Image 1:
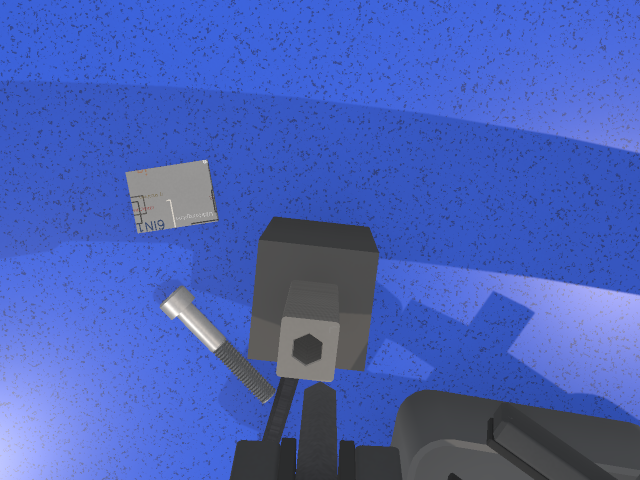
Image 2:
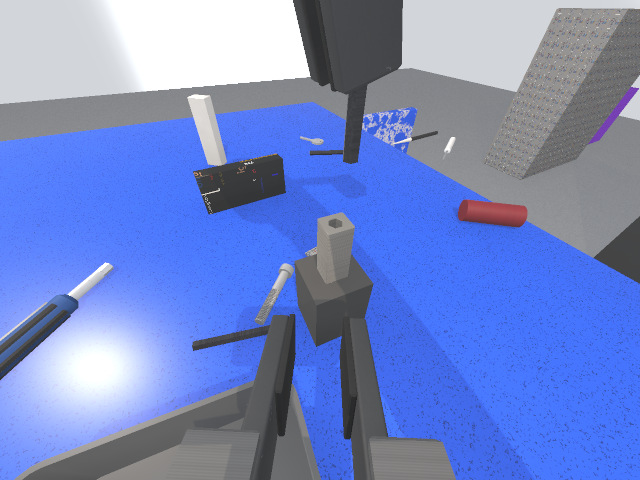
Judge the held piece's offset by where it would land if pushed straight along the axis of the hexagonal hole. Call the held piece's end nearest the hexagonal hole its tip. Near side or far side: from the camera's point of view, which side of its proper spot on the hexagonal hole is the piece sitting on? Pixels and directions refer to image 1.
Near side
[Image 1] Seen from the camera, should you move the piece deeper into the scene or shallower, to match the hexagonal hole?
Deeper
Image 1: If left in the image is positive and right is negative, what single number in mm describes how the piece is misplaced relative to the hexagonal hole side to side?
-3.5 mm
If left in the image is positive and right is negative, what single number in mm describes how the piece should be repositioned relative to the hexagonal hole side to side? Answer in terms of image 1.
+3.5 mm
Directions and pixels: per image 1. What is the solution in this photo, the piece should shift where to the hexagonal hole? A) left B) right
A
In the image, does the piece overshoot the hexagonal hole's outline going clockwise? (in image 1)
No.
